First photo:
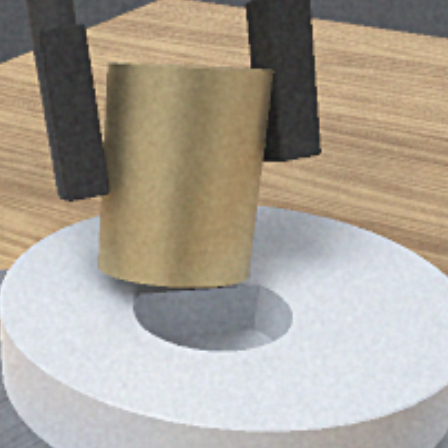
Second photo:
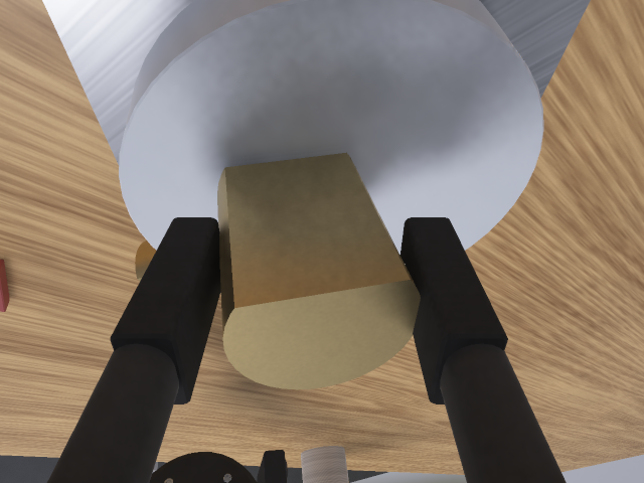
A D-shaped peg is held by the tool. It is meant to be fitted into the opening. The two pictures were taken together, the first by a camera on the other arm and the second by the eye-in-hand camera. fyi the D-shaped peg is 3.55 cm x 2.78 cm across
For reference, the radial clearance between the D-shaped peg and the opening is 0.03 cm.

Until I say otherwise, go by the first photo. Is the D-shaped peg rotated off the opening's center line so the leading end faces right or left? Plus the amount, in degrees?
0°

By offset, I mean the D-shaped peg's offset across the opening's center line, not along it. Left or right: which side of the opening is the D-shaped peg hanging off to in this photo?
left

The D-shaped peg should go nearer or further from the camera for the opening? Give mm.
Nearer, 12.1 mm.

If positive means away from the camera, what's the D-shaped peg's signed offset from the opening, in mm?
+12.1 mm

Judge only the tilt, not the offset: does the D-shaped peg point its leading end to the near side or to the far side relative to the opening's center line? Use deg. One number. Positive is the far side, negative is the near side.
-14

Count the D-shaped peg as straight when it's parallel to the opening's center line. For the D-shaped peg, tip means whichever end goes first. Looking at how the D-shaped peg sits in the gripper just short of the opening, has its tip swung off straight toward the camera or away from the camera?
Its tip has swung 14° toward the camera.

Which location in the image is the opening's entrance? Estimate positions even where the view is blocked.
(212, 310)

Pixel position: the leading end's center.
(172, 269)

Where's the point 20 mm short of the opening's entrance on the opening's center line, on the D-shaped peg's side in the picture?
(221, 226)

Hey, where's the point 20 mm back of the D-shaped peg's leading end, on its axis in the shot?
(180, 180)

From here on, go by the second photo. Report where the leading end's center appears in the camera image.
(289, 195)

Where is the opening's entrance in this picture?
(310, 219)

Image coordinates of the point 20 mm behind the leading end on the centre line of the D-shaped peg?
(303, 247)

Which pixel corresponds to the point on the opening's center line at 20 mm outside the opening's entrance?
(318, 279)

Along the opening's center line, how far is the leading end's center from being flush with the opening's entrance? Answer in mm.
3.5 mm

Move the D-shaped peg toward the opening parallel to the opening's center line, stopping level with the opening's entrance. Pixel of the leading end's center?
(288, 185)

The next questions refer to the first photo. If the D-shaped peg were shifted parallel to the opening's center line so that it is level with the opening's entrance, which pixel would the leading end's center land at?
(171, 283)

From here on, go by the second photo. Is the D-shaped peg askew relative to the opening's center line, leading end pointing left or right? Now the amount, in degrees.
5° left

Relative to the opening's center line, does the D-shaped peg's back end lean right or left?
right
